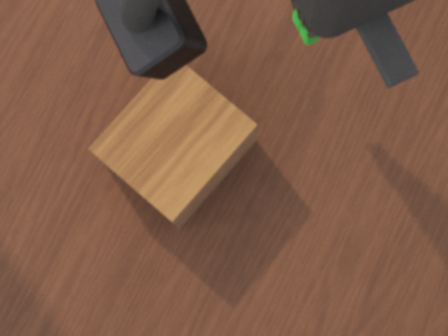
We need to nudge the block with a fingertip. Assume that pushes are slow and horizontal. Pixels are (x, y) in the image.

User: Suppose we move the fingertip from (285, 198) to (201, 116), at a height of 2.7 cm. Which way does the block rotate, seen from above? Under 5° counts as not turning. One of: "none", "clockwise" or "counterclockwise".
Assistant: counterclockwise
